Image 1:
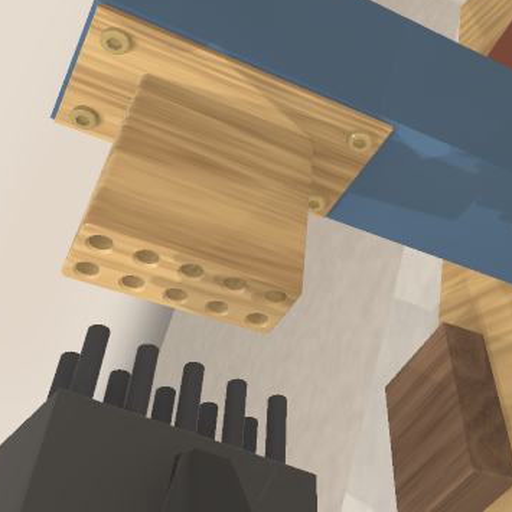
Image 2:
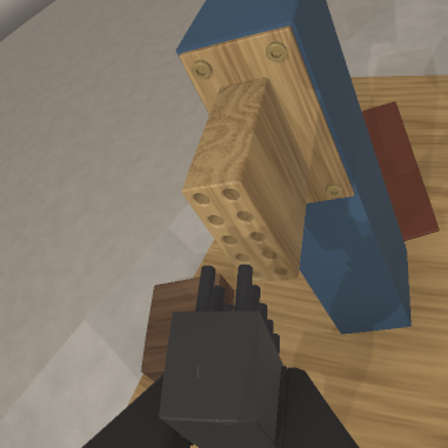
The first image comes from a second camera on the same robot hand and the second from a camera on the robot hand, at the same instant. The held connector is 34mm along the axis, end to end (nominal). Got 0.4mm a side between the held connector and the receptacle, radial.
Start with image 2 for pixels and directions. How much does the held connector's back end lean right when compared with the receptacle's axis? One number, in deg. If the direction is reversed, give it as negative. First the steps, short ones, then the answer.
Leading end at [244, 306]
30 mm back along its center line: [237, 430]
If it were straight, that would be at [226, 429]
The difference has a component of 11.7 px right
At about 4.96 px/mm, that's 11.7 / 4.96 = 2.4 mm
Its back end leans asin(2.4 / 30) = 5° that way, so its leading end points left
=> 5
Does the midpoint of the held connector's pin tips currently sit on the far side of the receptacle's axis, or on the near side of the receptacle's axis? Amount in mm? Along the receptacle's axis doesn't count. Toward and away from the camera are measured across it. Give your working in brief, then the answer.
Image 2: leading end at [244, 306], receptacle at [243, 239]
Image 1: leading end at [179, 380], receptacle at [183, 284]
Let g be the gap along the axis, d the offset away from image 2's camera, and s the offset to the right in image 2
s ≈ 3.0 mm
In image 2 it looks 15.4 mm out along the axis: 0.81 g + 0.58 d - 0.01 s = 15.4
In image 1 it looks 2.7 mm across the axis (right is positive): 0.73 d + 0.68 s = 2.7
Solving: g = 18.4 mm, d = 0.9 mm
=> Far side, 0.9 mm
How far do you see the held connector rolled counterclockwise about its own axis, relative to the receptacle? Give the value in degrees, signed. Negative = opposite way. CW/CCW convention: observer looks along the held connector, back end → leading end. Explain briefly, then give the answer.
Across its leading end, its midline runs from [221, 306] to [267, 305]
Matched to the receptacle, that would run from [223, 309] to [265, 303]
So it's rolled about 12° clockwise
=> -12
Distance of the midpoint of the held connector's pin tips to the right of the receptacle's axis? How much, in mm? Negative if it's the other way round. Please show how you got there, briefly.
Leading end at [244, 306], receptacle at [243, 239]
Gap along the axis ≈ 18.3 mm
Pushed straight in, it lands at [254, 244]
Its miss has a component of 11.9 px right
Scale that way ≈ 3.95 px/mm
Offset = 11.9 / 3.95 = 3.0 mm
=> 3.0
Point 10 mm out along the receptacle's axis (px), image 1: [171, 335]
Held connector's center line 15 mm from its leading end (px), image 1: [163, 478]
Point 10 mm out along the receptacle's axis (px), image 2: [237, 272]
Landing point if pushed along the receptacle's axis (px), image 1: [200, 282]
